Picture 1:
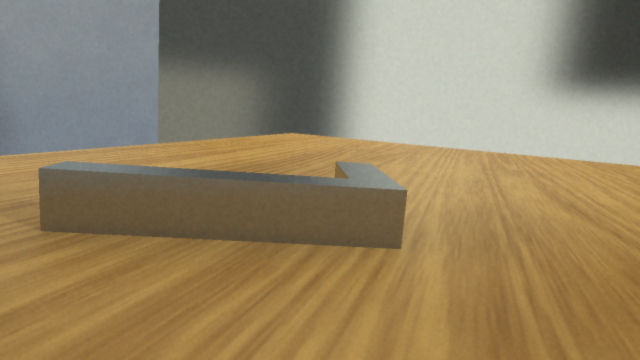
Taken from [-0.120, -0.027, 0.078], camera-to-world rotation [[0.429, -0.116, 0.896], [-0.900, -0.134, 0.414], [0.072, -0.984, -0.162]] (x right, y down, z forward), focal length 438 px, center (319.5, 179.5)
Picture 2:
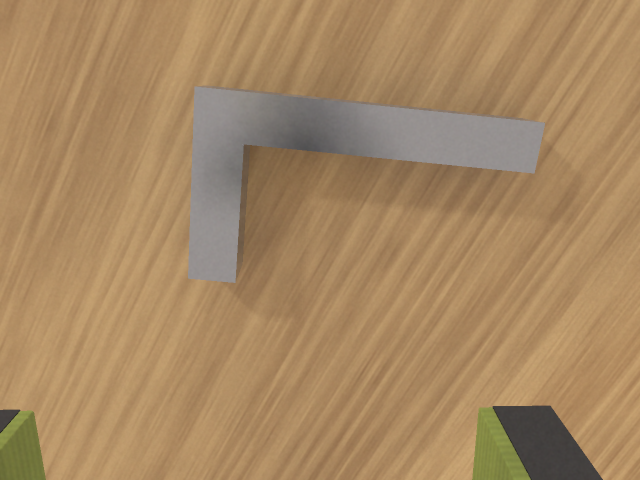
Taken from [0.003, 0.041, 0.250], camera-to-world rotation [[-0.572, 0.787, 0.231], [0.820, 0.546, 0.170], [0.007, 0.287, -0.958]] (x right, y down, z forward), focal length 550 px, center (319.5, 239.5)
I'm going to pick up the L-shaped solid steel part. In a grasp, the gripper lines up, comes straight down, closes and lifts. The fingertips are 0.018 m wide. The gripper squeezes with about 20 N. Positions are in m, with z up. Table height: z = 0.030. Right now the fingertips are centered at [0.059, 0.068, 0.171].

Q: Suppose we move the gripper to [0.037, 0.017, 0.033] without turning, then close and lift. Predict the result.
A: A finger hits the L-shaped solid steel part on the way in.
